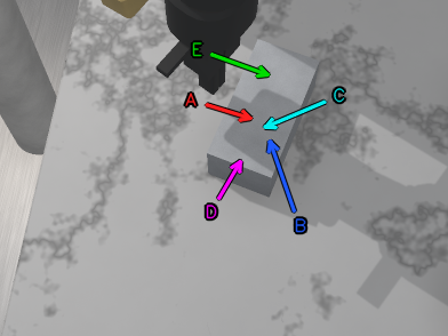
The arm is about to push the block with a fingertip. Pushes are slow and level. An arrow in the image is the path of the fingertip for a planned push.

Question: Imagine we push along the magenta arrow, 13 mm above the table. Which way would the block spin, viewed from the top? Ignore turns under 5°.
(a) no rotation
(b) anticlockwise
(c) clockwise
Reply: a
